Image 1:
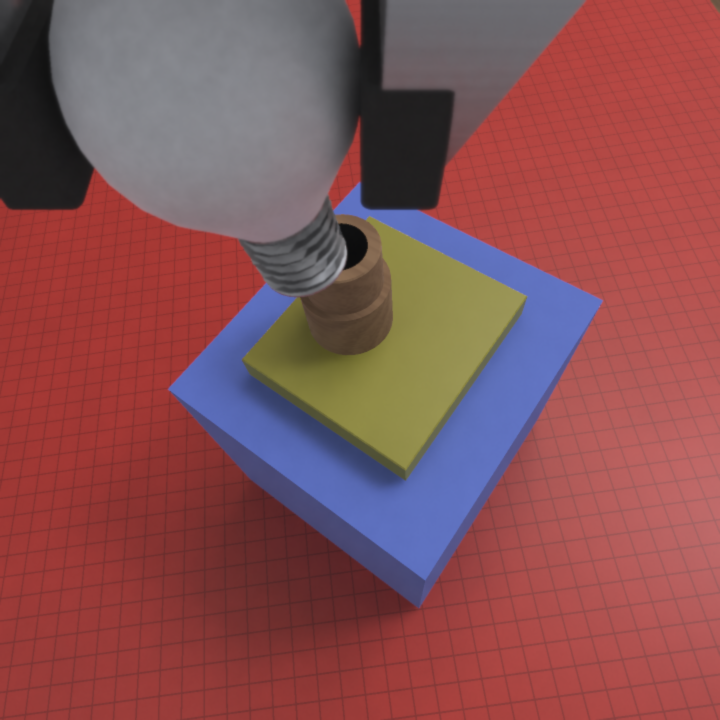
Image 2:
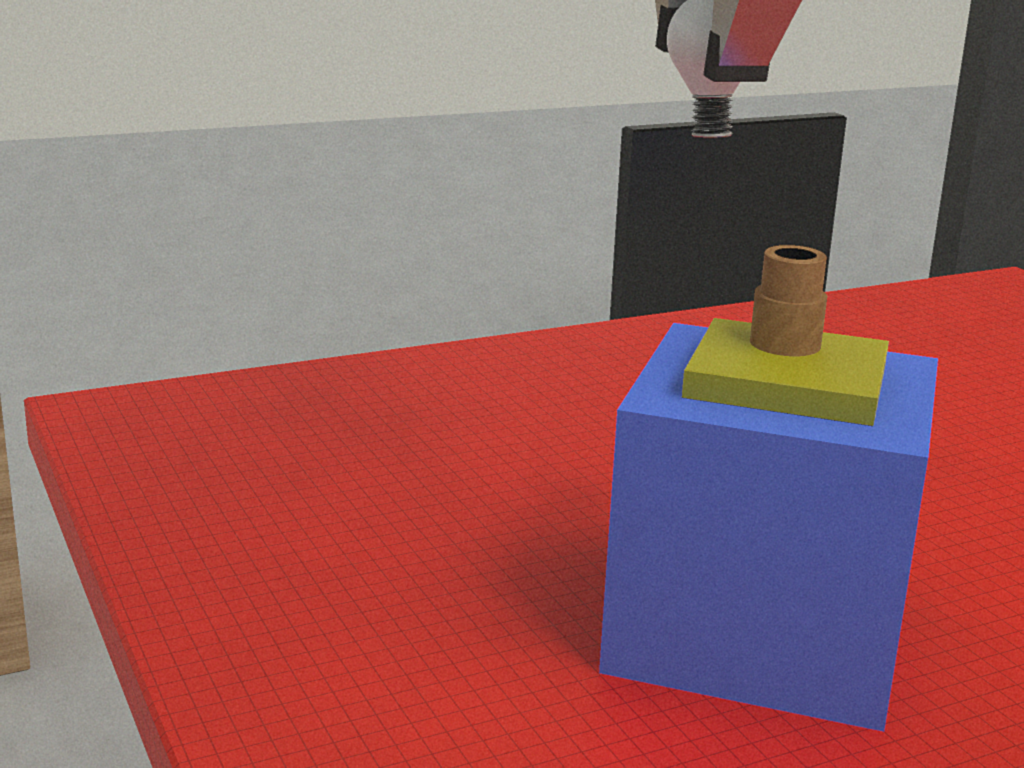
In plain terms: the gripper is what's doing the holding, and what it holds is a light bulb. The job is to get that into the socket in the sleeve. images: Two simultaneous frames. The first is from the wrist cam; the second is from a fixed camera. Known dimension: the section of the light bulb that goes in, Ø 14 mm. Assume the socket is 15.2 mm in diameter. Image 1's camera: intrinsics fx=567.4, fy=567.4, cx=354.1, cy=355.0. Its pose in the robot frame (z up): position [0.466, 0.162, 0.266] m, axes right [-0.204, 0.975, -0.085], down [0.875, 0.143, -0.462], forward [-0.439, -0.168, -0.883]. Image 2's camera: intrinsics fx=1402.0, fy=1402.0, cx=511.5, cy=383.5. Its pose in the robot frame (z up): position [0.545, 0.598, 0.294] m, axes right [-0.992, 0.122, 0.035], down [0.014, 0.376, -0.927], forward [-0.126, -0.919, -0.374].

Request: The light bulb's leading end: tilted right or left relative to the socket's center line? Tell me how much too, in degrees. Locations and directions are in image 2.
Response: 4° right

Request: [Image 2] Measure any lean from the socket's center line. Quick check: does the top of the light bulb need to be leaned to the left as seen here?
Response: No.

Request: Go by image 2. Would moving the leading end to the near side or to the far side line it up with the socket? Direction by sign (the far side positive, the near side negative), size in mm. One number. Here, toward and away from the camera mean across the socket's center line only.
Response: 18.8

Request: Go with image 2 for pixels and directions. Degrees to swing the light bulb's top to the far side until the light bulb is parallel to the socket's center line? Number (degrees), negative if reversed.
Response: -6

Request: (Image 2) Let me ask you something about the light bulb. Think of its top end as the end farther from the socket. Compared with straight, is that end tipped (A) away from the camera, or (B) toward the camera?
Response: A
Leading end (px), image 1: (304, 261)
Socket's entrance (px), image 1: (338, 246)
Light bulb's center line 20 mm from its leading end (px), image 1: (257, 165)
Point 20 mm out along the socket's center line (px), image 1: (328, 189)
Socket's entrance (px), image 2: (795, 253)
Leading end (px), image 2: (711, 135)
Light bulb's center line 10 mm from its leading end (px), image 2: (712, 105)
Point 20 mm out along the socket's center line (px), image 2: (801, 199)
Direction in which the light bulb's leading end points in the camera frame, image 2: [0.02, 0.96, 0.26]
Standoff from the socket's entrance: 44.2 mm
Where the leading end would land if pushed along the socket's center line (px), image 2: (700, 260)
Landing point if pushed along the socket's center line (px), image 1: (337, 382)
